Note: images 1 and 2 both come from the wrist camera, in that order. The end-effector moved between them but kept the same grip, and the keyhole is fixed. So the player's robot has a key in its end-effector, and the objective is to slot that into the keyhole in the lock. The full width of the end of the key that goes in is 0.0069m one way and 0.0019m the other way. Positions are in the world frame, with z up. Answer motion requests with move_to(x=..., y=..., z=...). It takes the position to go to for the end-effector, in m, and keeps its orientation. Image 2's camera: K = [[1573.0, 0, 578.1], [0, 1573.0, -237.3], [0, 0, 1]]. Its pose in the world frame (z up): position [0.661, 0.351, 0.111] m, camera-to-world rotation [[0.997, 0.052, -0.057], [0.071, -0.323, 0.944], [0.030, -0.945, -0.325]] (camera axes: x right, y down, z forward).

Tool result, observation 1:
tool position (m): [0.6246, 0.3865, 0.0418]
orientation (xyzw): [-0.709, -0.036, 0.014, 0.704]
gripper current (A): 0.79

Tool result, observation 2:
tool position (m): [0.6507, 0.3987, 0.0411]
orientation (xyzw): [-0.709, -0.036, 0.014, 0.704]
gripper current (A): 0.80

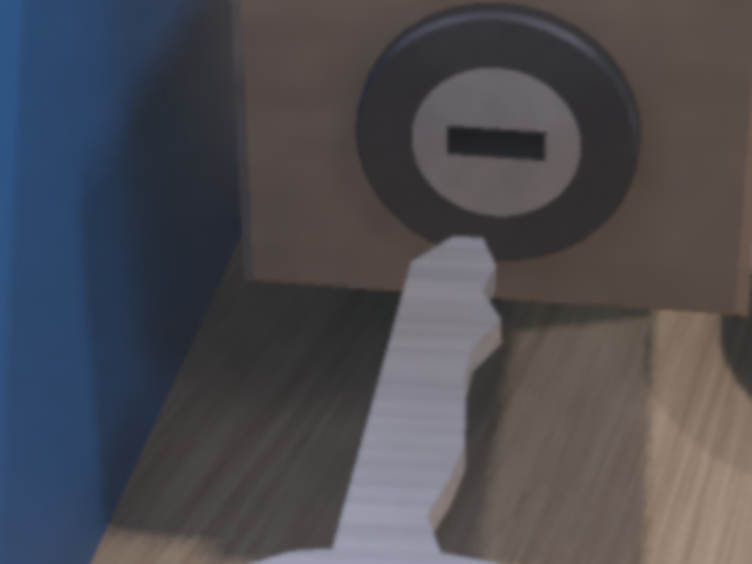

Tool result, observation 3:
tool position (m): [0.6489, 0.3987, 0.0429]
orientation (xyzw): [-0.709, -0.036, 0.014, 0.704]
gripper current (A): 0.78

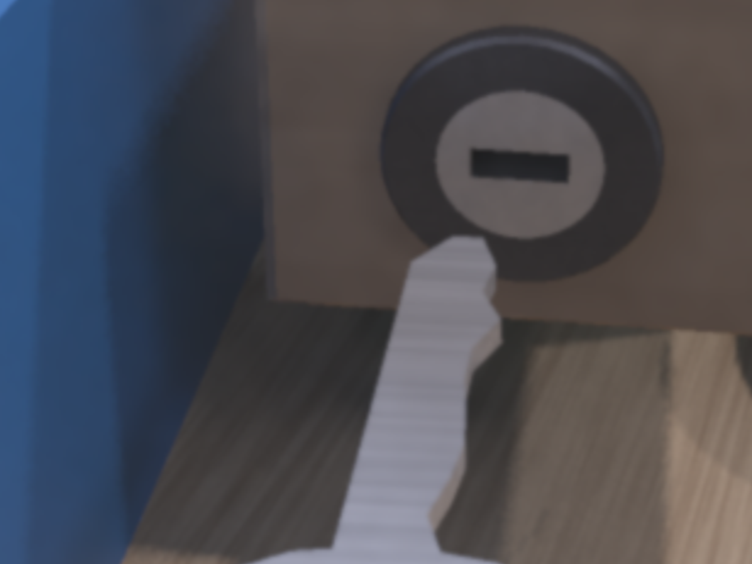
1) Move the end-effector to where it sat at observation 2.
move_to(x=0.6507, y=0.3987, z=0.0411)
